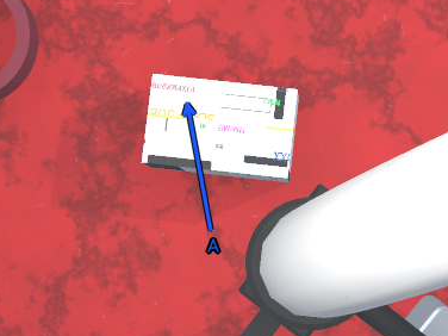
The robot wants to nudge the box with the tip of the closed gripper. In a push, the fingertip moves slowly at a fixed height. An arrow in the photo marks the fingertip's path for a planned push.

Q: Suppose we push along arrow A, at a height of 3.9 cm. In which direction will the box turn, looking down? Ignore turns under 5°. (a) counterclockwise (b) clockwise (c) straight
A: b
